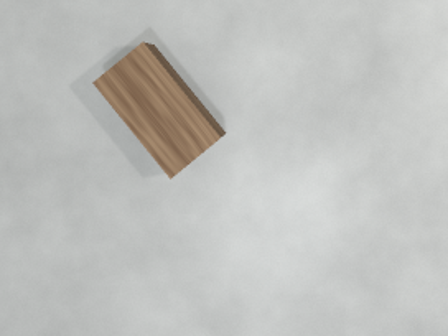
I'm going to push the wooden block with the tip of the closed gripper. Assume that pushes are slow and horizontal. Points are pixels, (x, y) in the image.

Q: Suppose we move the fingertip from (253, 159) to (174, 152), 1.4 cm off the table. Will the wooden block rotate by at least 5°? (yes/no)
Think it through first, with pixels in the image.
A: In the image, it goes mostly left.
The center of mass is at (162, 108).
The push's line passes below the center of mass.
Pushing left, below the center of mass, turns it clockwise.
Answer: yes
